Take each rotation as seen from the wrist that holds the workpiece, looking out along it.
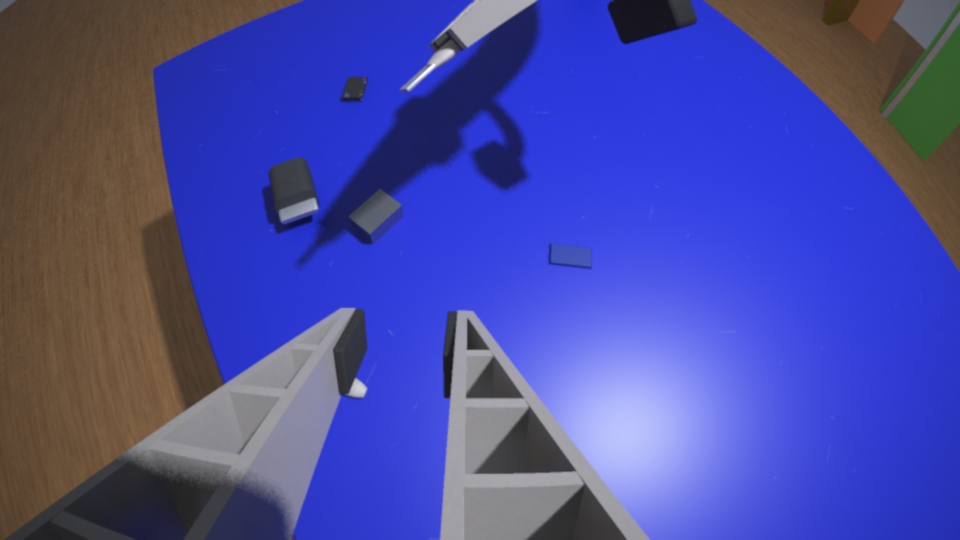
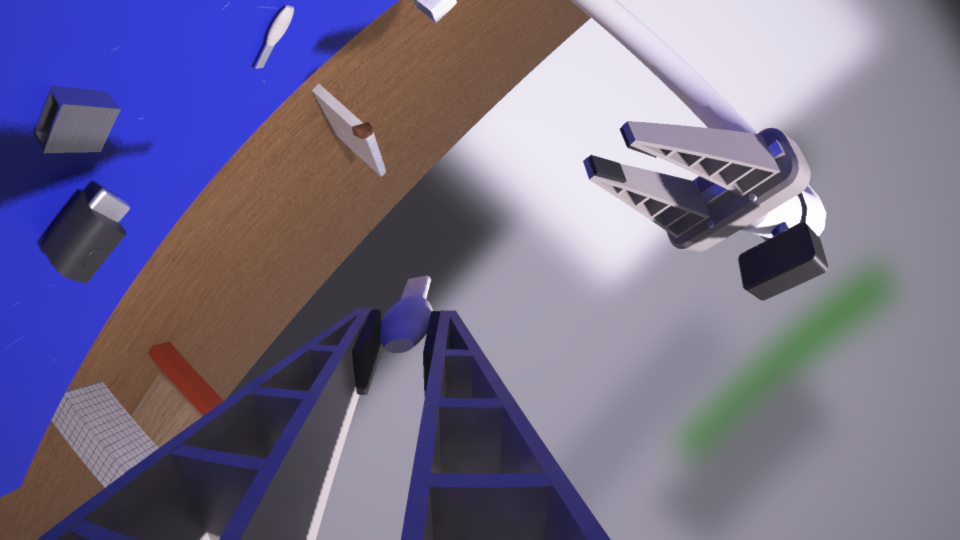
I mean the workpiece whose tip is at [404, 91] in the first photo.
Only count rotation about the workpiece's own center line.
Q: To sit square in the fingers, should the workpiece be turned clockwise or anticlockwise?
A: clockwise
